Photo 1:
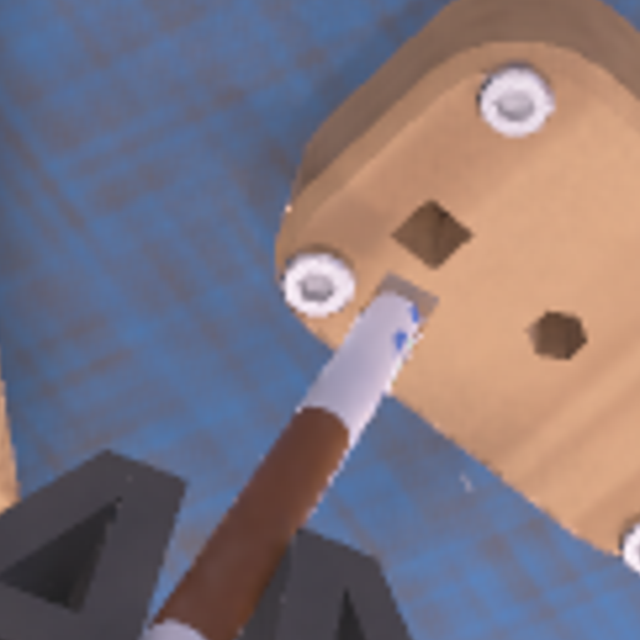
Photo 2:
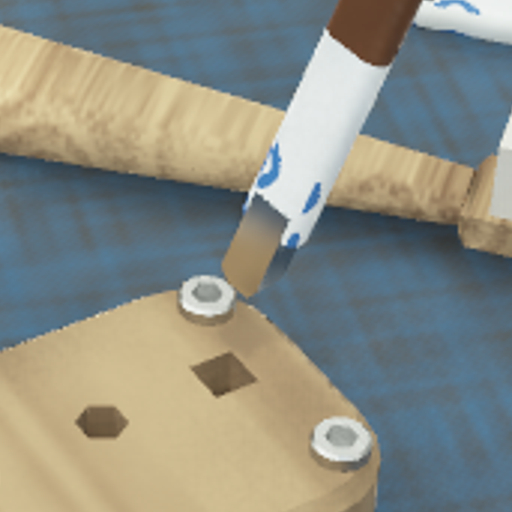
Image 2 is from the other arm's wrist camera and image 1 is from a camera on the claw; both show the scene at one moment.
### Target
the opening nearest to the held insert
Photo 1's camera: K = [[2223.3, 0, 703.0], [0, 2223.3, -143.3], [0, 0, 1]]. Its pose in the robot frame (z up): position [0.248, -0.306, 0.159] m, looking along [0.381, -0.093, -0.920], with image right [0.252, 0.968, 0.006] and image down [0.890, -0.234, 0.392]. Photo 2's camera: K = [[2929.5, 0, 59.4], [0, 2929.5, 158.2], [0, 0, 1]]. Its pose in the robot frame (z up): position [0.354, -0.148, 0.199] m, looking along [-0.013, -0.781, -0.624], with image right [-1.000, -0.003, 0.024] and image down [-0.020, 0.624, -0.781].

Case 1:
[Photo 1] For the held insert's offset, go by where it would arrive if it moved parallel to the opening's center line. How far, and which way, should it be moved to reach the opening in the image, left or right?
0.9 mm right
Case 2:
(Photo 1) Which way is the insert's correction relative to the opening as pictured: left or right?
Right
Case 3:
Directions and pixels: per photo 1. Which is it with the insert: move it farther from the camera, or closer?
Move it farther from the camera, 1.1 mm.
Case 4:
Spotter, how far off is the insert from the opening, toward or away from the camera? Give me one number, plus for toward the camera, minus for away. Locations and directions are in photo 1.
+1.1 mm
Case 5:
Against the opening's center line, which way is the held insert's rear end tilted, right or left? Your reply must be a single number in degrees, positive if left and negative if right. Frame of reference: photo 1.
8
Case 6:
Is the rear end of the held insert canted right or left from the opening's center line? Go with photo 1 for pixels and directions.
Left
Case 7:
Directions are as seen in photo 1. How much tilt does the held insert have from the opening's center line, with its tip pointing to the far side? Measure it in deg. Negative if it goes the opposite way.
15
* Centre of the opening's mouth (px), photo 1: (431, 234)
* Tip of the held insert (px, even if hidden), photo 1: (406, 301)
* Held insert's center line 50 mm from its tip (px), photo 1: (202, 621)
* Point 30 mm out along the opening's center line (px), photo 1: (382, 487)
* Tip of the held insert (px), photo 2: (245, 286)
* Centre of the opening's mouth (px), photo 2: (223, 374)
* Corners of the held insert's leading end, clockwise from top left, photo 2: (227, 282), (243, 273), (262, 289), (246, 298)
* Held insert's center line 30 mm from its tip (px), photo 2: (365, 32)
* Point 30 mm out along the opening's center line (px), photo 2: (243, 122)
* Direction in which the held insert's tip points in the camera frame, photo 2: [-0.31, 0.75, 0.59]
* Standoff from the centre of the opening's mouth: 10.7 mm
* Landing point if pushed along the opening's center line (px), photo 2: (237, 372)
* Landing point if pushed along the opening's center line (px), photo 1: (422, 221)
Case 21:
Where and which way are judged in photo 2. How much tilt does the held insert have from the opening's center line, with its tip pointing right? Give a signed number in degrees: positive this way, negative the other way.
-16
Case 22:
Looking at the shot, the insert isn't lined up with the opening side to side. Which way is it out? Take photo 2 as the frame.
Right
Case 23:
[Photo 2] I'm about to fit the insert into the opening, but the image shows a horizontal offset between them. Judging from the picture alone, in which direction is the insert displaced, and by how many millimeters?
Right, 1.3 mm.
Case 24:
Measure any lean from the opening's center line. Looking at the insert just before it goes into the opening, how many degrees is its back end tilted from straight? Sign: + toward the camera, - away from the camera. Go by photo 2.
-2°
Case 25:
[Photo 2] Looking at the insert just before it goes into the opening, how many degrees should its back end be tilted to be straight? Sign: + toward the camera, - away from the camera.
+2°
